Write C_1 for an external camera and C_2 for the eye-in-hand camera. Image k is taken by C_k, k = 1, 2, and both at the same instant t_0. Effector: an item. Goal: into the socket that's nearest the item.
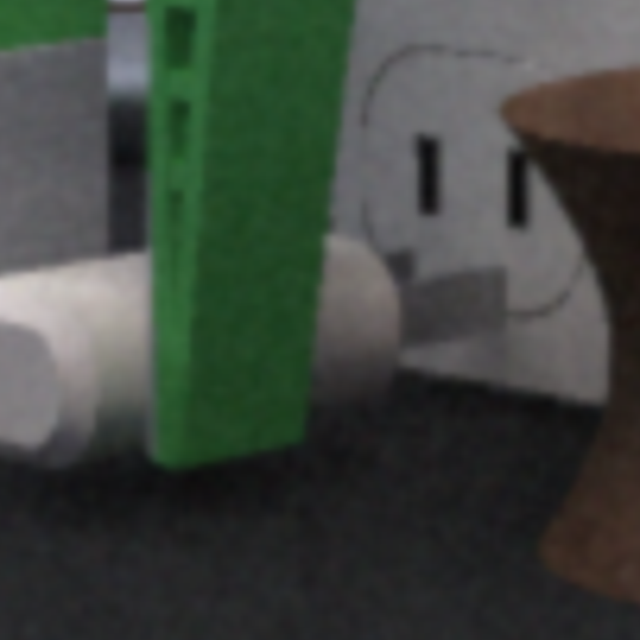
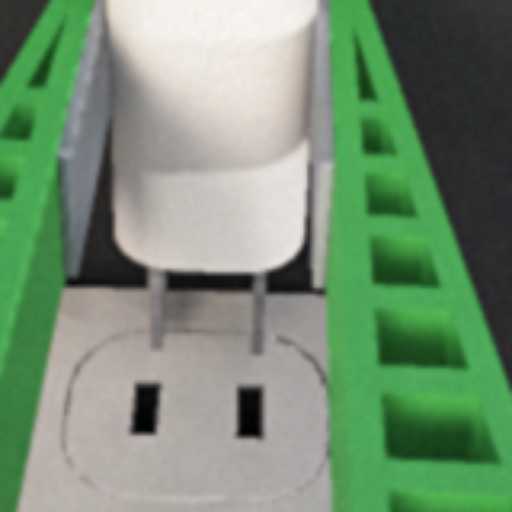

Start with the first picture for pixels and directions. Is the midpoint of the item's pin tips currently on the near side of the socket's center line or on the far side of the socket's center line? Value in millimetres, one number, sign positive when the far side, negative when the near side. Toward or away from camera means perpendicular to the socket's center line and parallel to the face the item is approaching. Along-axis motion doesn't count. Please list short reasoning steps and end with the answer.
The first picture: leading end at (457, 287), socket at (472, 181)
The second picture: leading end at (208, 336), socket at (197, 409)
Let g be the gap along the axis, d the offset away from the first picture's camera, and s the offset downward in the first picture
s ≈ 10.0 mm
In the first picture it looks 3.2 mm out along the axis: 0.72 g + 0.69 d - 0.01 s = 3.2
In the second picture it looks 1.3 mm across the axis (right is positive): 0.98 d - 0.2 s = 1.3
Solving: g = 1.4 mm, d = 3.4 mm
=> 3.4
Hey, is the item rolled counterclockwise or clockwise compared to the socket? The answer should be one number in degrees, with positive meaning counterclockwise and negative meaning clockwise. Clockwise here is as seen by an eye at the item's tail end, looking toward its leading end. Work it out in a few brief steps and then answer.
Across its leading end, its midline runs from (457, 319) to (457, 256)
Matched to the socket, that would run from (458, 319) to (457, 256)
So it's rolled about 1° clockwise
=> -1
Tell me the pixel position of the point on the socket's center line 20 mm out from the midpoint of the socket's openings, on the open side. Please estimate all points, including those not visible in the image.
(326, 208)
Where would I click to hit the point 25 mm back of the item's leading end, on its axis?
(273, 324)
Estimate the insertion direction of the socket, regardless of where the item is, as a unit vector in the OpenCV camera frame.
[0.68, -0.03, 0.73]
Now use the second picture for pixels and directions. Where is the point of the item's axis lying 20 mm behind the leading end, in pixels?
(209, 216)
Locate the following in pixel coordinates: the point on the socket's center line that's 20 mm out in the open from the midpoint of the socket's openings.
(198, 288)
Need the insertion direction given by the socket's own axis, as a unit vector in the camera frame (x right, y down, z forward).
[-0.02, 0.87, 0.49]
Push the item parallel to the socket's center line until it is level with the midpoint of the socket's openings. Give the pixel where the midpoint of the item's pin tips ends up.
(208, 344)
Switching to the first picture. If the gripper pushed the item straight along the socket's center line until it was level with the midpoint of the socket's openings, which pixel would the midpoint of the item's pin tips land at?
(467, 285)
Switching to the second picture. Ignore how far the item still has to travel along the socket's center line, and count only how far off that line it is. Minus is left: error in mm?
1.2 mm
